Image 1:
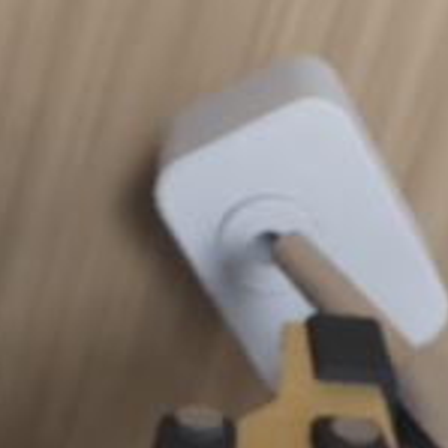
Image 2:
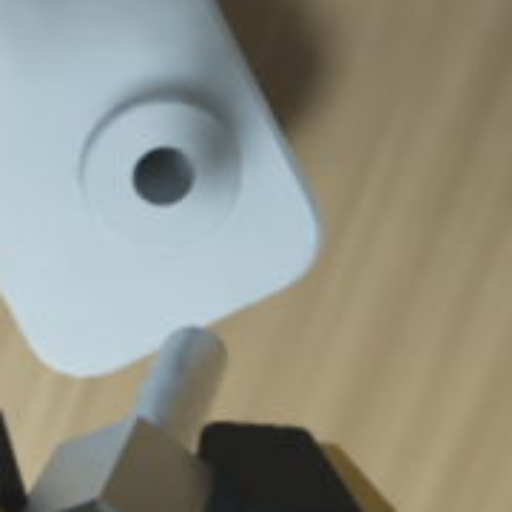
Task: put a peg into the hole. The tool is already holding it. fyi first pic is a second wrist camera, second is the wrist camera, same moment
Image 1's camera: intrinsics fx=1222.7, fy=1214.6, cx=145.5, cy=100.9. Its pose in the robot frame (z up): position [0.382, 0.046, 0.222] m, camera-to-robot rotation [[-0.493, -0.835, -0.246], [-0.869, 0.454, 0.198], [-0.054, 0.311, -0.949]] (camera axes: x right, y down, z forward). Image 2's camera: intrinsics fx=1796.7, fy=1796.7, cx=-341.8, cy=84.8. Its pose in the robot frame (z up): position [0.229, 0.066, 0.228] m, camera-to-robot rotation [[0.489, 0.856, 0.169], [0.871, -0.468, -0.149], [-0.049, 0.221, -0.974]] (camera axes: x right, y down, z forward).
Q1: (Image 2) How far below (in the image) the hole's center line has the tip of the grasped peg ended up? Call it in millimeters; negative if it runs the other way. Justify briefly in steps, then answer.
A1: Leading end at [194, 358], hole at [163, 176]
Gap along the axis ≈ 25.4 mm
Pushed straight in, it lands at [140, 275]
Its miss has a component of 99.7 px down in the image
Scale that way ≈ 8.49 px/mm
Offset = 99.7 / 8.49 = 11.7 mm
=> 11.7

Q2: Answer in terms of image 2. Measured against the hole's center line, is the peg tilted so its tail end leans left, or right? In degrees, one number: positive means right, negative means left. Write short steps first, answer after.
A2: Leading end at [194, 358]
30 mm back along its center line: [148, 461]
If it were straight, that would be at [280, 489]
The difference has a component of 127.1 px left
At about 12.02 px/mm, that's 127.1 / 12.02 = 10.6 mm
Its tail end leans asin(10.6 / 30) = 21° that way, so its leading end points right
=> -21

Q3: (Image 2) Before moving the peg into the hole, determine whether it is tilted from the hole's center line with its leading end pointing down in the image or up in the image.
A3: Down

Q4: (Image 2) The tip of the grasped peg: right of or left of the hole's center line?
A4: Left
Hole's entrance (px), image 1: [268, 249]
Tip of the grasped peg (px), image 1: [291, 250]
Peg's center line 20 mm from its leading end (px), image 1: [352, 317]
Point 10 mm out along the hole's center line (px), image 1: [271, 275]
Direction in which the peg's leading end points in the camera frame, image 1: [-0.30, -0.34, 0.89]
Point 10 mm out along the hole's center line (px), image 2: [184, 201]
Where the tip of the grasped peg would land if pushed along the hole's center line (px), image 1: [282, 185]

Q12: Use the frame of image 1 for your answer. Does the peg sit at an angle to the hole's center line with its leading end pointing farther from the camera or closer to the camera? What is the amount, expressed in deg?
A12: 6° closer
